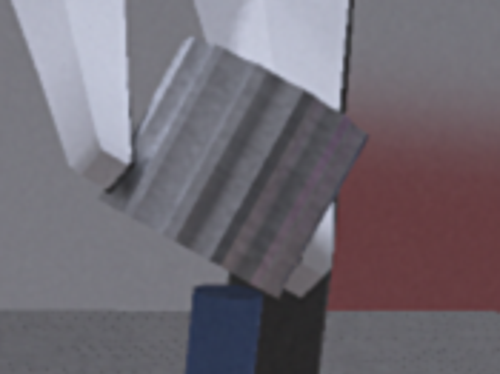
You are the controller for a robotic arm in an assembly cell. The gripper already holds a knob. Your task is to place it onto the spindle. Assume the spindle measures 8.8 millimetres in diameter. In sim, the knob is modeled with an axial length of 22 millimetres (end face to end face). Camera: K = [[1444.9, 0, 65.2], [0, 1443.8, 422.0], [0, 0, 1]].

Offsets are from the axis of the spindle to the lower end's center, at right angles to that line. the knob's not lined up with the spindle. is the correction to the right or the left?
to the right
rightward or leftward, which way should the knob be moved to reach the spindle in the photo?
rightward
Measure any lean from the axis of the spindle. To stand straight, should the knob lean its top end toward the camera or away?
toward
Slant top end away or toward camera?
toward
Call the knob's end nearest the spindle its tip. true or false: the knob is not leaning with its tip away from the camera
true
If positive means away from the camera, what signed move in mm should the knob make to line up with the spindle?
+3.3 mm
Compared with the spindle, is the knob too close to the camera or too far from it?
Too close
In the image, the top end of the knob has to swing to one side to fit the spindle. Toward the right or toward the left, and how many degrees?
Toward the left, 24°
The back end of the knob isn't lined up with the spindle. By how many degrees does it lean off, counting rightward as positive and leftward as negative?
+24°
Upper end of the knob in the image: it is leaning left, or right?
right
